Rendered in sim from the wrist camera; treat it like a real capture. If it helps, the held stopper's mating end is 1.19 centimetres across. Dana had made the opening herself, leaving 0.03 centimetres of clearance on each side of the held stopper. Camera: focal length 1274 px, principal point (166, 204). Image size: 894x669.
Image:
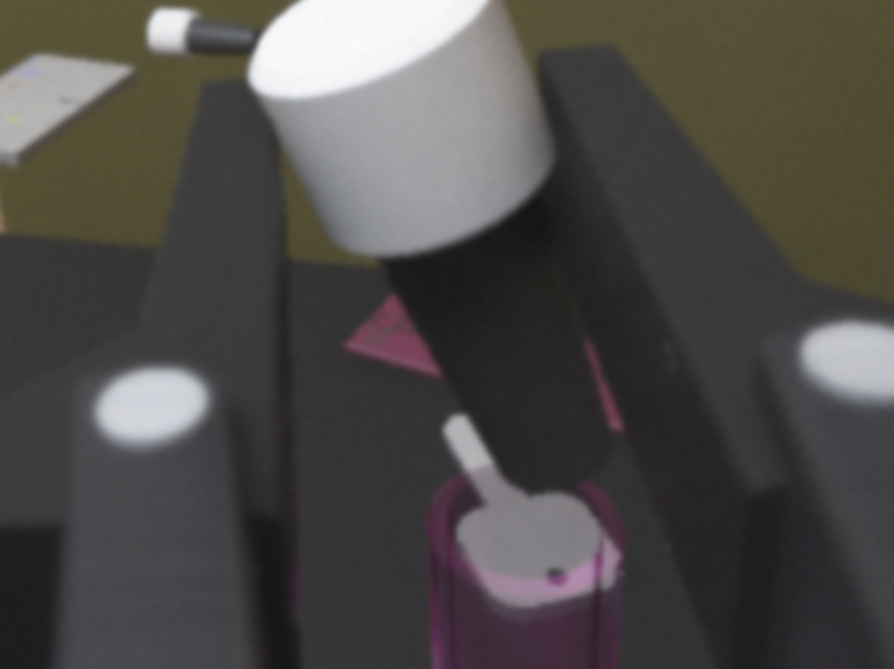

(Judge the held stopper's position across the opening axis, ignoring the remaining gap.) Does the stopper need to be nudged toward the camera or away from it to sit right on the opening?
Away from it
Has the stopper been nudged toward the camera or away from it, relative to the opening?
Toward it
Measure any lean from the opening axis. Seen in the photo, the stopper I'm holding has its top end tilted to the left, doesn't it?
Yes
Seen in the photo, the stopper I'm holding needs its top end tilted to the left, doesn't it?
No
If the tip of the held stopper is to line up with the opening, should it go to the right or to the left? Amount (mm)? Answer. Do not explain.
2.2 mm left
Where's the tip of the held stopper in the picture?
(554, 449)
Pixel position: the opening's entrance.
(523, 522)
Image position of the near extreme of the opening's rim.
(522, 578)
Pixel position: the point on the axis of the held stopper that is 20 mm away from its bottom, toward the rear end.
(465, 246)
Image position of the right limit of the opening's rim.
(603, 528)
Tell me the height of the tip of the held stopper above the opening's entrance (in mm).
9.1
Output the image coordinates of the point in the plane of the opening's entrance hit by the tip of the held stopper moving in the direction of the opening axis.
(552, 537)
